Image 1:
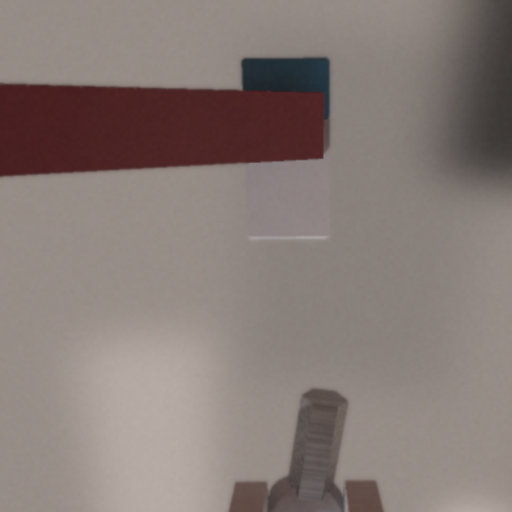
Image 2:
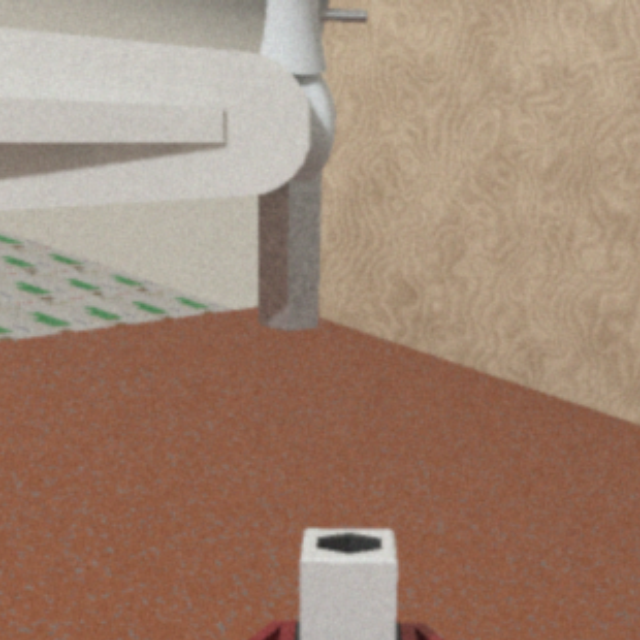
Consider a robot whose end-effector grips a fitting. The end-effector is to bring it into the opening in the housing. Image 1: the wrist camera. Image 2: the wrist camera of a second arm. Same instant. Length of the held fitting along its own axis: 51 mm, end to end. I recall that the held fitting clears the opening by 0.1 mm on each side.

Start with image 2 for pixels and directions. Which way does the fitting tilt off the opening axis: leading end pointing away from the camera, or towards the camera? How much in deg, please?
away, 9°
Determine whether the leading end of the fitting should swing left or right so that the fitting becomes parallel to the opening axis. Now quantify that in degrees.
right, 1°
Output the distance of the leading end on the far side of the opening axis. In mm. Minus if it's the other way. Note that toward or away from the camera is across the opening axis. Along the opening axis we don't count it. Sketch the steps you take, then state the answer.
Image 2: leading end at (288, 321), opening at (349, 543)
Image 1: leading end at (325, 397), opening at (289, 232)
Let g be the gap along the axis, d the offset away from image 2's camera, and s the offset to the right in image 2
s ≈ -6.9 mm
In image 2 it looks 24.3 mm out along the axis: 0.96 g + 0.29 d + 0.01 s = 24.3
In image 1 it looks 5.1 mm across the axis (right is positive): 1.0 d + 0.04 s = 5.1
Solving: g = 23.8 mm, d = 5.4 mm
Final answer: 5.4
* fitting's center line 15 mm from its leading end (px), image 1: (310, 481)
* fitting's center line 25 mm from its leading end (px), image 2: (292, 75)
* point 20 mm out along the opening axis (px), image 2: (351, 365)
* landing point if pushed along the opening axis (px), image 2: (289, 529)
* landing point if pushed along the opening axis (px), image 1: (325, 241)
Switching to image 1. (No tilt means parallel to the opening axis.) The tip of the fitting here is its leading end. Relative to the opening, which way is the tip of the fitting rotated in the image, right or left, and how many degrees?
Right, 9 degrees
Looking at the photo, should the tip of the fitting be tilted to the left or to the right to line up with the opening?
To the left.
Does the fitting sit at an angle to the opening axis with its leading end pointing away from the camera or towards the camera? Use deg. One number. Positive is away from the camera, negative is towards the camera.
-1
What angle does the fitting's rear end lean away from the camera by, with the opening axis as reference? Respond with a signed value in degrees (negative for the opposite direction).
1
